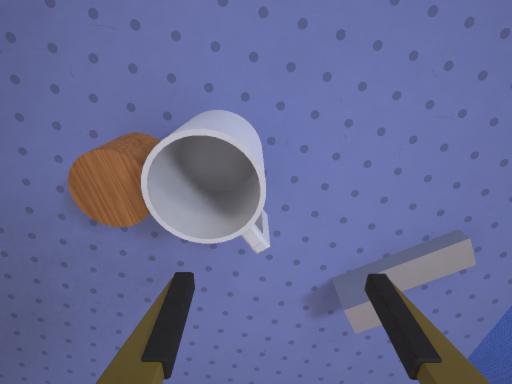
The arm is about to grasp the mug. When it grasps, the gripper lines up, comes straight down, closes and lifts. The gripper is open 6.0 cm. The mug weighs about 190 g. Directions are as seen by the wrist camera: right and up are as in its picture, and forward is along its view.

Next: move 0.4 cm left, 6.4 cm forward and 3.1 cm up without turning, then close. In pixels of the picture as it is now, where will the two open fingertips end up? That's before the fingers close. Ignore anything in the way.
[212, 191] and [314, 192]

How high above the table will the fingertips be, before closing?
8.8 cm

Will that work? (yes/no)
no

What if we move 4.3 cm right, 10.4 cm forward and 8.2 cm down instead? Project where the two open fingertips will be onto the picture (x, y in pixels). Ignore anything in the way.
[284, 346] and [366, 346]

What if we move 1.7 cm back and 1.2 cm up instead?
[181, 257] and [389, 259]

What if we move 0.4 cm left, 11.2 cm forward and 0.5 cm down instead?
[222, 239] and [301, 240]

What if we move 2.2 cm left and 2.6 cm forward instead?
[159, 261] and [293, 262]

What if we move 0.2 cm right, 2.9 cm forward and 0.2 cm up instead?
[214, 254] and [344, 255]

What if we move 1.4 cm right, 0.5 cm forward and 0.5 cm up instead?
[235, 262] and [397, 264]

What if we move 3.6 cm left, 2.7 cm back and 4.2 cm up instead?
[27, 148] and [267, 151]
